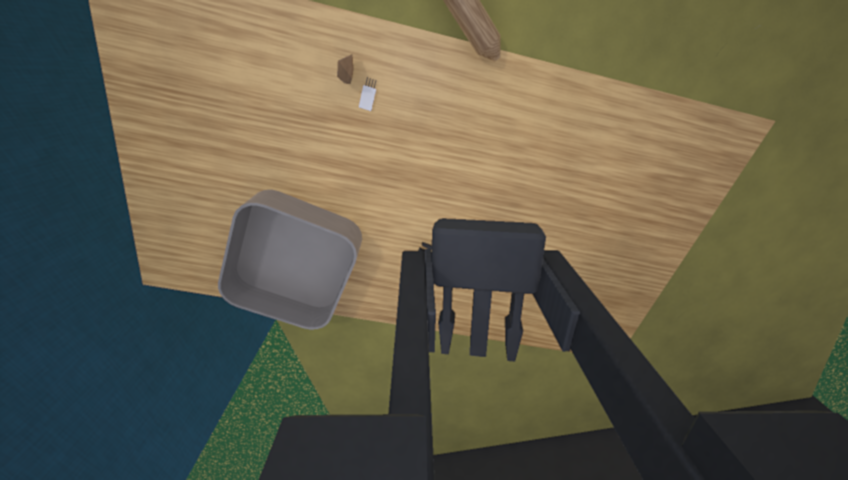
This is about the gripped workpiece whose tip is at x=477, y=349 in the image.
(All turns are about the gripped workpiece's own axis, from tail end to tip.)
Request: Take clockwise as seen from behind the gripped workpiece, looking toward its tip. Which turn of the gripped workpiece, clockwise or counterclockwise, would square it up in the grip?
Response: counterclockwise

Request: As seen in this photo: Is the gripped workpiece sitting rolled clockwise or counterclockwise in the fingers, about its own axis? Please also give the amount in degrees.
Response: 9.4 degrees clockwise
